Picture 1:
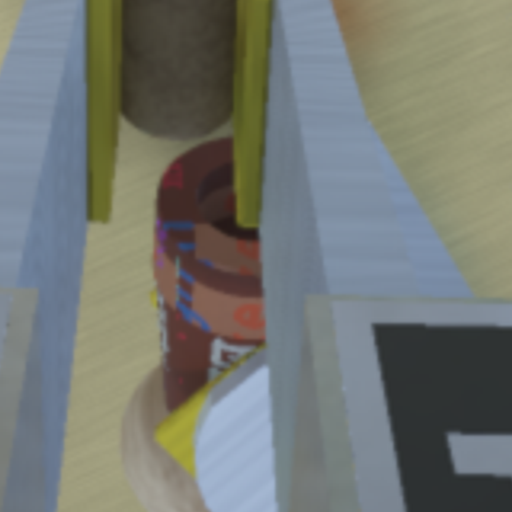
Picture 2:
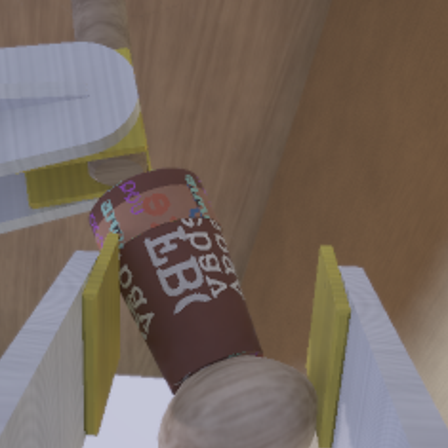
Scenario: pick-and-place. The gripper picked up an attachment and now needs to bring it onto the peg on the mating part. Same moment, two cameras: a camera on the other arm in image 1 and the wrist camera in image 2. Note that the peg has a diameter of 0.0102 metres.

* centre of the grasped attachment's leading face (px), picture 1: (252, 199)
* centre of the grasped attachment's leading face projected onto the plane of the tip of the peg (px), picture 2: (137, 144)
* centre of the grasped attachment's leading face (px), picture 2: (145, 202)
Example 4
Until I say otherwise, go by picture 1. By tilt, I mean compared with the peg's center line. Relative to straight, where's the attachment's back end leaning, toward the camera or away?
It's leaning away from the camera.
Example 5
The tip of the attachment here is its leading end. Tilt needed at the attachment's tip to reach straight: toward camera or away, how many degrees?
Away, 14°
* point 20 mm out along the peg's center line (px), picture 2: (131, 277)
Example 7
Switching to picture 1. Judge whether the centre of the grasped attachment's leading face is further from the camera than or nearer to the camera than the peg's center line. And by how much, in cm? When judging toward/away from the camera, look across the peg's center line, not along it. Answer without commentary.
further, 0.4 cm
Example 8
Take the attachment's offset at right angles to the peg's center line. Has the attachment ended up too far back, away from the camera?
Yes
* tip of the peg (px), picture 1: (176, 117)
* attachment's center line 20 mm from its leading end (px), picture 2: (191, 312)
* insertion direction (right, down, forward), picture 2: [-0.15, -0.91, 0.38]
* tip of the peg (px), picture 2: (118, 173)
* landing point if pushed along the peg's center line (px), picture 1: (258, 98)
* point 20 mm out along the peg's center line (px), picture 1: (172, 301)
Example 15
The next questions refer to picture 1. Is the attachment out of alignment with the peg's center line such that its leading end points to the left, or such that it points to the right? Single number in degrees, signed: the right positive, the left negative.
+2
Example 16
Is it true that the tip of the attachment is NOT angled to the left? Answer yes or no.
yes
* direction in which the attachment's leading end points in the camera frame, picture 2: [-0.38, -0.86, 0.33]
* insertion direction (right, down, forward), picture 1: [0.03, -0.92, -0.40]
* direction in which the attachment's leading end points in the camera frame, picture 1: [0.06, -0.80, -0.60]
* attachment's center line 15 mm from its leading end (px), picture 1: (240, 302)
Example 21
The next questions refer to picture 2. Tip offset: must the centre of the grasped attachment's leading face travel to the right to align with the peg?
no
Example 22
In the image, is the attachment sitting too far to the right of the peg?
Yes
